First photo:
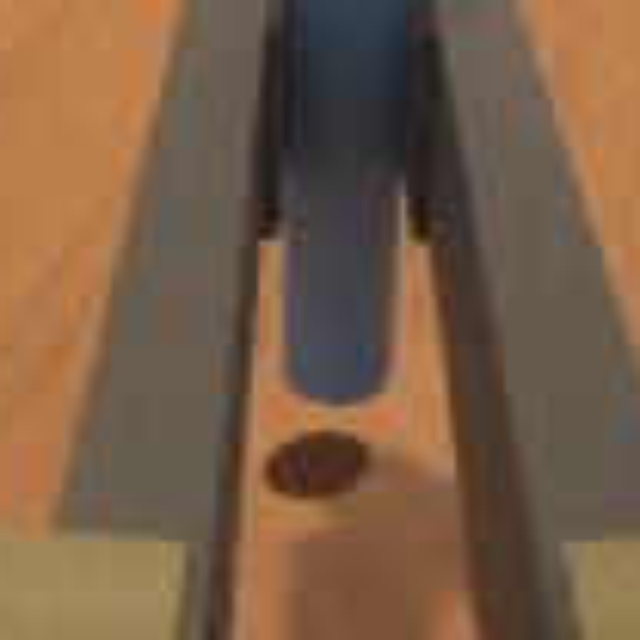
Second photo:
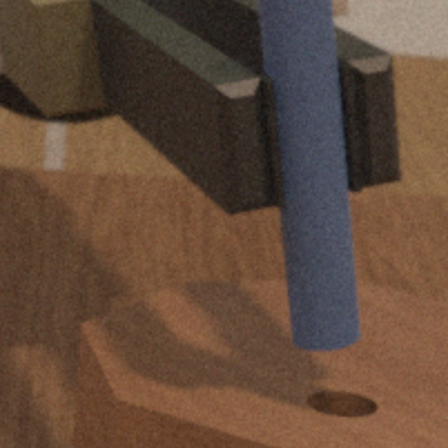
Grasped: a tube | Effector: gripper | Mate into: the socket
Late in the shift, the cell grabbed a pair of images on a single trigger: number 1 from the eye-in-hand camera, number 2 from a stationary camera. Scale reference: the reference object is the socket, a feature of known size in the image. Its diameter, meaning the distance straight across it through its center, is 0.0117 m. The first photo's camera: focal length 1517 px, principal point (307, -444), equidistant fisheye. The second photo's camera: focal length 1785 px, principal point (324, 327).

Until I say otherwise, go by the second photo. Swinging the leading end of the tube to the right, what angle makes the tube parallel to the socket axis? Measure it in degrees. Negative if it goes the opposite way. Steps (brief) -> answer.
Leading end at (326, 337)
50 mm back along its center line: (297, 30)
If it were straight, that would be at (359, 26)
The difference has a component of 60.8 px to the left
At about 6.64 px/mm, that's 60.8 / 6.64 = 9.2 mm
Its upper end leans asin(9.2 / 50) = 11° that way, so its leading end points to the right
Final answer: -11
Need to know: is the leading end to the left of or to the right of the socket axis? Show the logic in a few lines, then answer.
Leading end at (326, 337), socket at (341, 403)
Gap along the axis ≈ 11.6 mm
Pushed straight in, it lands at (319, 404)
Its miss has a component of 22.5 px to the left
Scale that way ≈ 6.14 px/mm
Offset = 22.5 / 6.14 = 3.7 mm
Final answer: left
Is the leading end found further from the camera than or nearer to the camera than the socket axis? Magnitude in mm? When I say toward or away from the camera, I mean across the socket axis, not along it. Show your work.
The second photo: leading end at (326, 337), socket at (341, 403)
The first photo: leading end at (336, 373), socket at (317, 464)
Let g be the gap along the axis, d the offset away from the second photo's camera, and s the offset to the right in the second photo
s ≈ -3.7 mm
In the second photo it looks 10.3 mm out along the axis: 0.93 g + 0.36 d = 10.3
In the first photo it looks 8.8 mm out along the axis: 0.79 g - 0.52 d + 0.32 s = 8.8
Solving: g = 11.7 mm, d = -1.5 mm
Final answer: 1.5 mm nearer
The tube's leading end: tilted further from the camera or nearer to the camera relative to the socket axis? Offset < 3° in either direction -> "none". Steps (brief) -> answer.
If it were straight, the tube would be seen about 71° from end-on
It's seen about 67° from end-on
Its upper end leans 71 - 67 = 4° nearer to the camera, so its leading end points further from the camera
Final answer: further
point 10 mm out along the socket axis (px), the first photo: (300, 391)
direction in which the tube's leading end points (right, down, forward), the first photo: [-0.02, 1.00, 0.08]
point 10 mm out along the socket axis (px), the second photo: (348, 346)
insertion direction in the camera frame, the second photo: [-0.10, 0.94, 0.32]
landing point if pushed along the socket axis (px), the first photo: (356, 459)
